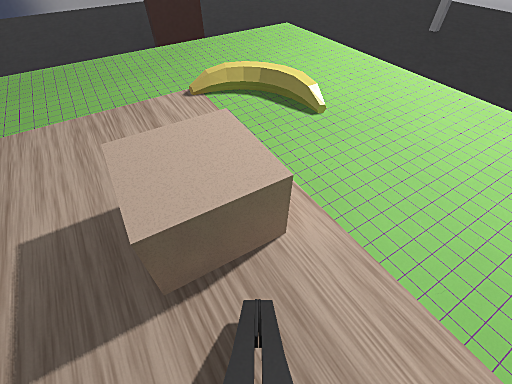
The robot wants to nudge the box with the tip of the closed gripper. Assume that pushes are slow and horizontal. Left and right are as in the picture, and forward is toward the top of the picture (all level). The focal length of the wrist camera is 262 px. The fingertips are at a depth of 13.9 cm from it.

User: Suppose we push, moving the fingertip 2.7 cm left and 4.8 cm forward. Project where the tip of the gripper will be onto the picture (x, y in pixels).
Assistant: (216, 229)

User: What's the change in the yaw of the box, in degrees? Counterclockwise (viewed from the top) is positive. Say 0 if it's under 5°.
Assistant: 0

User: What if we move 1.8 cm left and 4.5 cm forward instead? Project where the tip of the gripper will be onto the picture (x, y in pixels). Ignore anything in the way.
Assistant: (229, 233)
